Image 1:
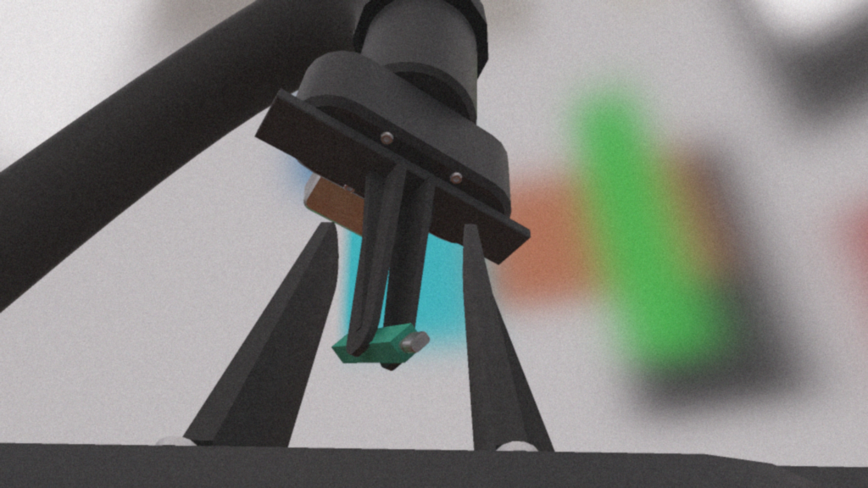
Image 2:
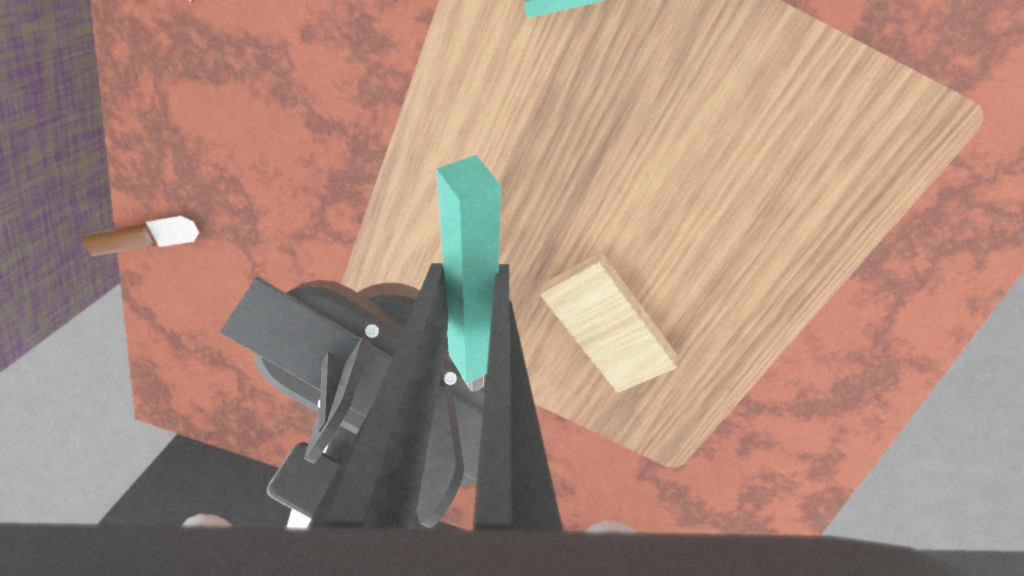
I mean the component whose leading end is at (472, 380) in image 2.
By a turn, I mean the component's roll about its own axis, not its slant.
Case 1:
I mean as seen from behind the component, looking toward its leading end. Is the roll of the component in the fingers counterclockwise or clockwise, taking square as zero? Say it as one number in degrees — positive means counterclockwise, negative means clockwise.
31
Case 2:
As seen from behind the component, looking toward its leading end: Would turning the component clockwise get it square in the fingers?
Yes
